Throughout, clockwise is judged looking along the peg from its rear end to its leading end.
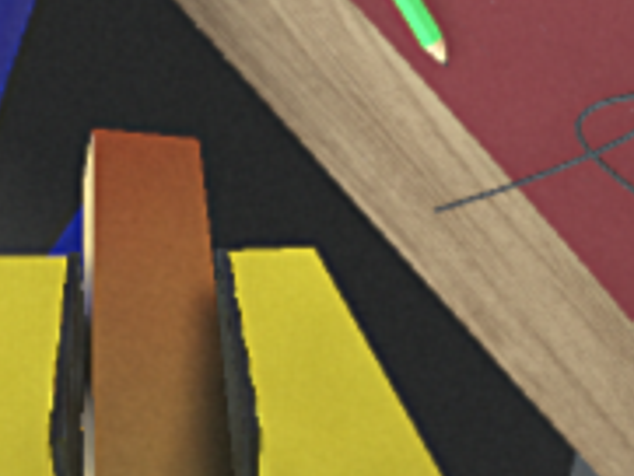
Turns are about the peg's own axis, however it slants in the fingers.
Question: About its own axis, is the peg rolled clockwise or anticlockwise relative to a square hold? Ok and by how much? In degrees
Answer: 11° clockwise

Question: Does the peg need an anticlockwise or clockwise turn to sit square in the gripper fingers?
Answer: anticlockwise

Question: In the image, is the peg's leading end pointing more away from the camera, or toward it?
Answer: away
